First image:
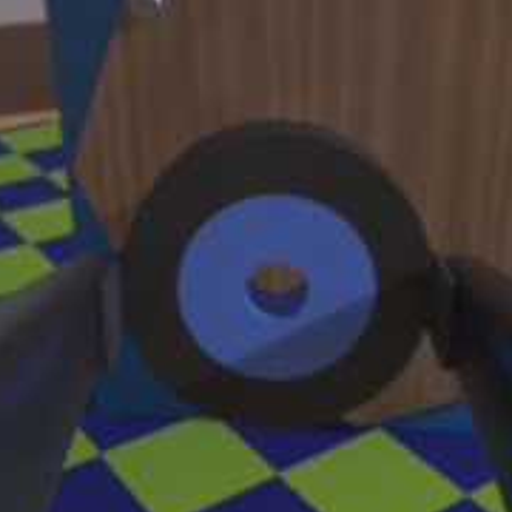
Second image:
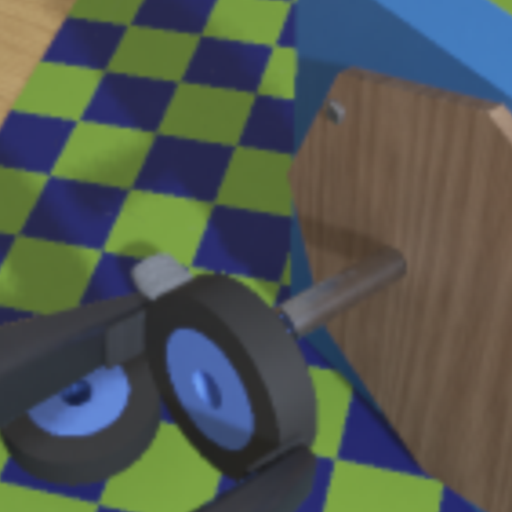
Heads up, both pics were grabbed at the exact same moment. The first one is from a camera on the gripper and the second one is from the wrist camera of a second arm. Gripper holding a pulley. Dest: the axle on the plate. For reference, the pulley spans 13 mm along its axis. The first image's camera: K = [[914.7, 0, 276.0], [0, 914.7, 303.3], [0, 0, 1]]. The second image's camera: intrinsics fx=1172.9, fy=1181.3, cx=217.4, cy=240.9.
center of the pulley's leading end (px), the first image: (276, 264)
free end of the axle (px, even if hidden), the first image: (260, 224)
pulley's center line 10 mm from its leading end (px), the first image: (276, 285)
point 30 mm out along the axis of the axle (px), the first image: (240, 303)
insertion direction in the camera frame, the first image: [0.09, -0.49, 0.87]
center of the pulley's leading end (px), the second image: (248, 366)
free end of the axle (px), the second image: (281, 326)
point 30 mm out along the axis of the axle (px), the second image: (181, 384)
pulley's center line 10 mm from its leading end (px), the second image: (216, 384)
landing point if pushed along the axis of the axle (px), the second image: (291, 340)
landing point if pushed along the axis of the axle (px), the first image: (282, 232)
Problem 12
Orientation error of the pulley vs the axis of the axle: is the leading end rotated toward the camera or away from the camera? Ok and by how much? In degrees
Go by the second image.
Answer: away, 9°
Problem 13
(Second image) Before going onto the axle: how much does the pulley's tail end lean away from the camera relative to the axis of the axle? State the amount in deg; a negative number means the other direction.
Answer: -9
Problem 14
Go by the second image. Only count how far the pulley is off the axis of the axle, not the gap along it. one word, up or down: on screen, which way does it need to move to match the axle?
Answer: up
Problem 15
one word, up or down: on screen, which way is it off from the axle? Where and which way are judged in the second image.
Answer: down
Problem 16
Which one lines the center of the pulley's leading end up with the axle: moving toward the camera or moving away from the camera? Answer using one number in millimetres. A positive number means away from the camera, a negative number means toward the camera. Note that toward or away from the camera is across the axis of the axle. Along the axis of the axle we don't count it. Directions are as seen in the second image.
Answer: +1.0
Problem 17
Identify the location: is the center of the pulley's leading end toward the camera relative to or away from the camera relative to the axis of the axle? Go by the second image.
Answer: toward
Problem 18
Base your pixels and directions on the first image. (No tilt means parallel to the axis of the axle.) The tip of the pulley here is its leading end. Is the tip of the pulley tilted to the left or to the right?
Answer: The tip is tilted to the left.
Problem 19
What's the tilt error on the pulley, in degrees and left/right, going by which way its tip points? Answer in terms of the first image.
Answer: 3° left
